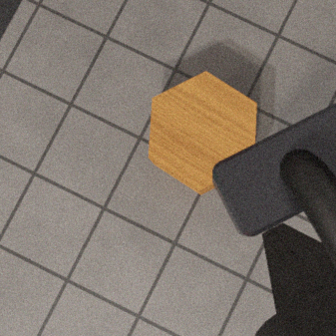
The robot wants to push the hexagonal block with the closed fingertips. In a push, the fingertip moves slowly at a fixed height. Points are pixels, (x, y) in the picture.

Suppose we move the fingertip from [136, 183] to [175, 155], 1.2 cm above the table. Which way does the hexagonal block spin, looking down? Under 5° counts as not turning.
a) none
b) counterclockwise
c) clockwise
a
